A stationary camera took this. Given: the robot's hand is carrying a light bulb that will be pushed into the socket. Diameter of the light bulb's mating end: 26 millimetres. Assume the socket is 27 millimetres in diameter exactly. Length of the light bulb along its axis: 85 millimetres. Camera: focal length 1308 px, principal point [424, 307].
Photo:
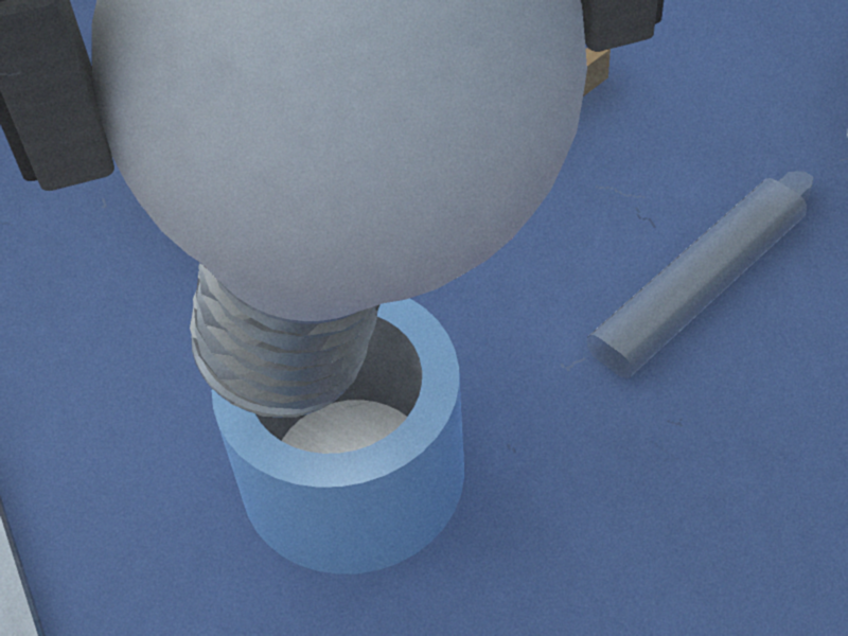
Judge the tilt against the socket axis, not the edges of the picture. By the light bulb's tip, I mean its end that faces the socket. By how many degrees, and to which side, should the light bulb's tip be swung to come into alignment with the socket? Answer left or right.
14 degrees, right
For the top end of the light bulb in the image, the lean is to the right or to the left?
right
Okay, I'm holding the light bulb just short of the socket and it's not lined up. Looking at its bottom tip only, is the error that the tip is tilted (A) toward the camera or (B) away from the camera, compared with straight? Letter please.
B
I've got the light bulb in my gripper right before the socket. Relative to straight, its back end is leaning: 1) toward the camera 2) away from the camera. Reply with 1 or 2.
1
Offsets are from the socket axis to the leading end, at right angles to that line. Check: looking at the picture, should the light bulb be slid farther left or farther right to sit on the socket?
Farther right
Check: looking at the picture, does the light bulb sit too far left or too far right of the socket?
Too far left
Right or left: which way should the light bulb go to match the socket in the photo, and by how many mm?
Right, 8 mm
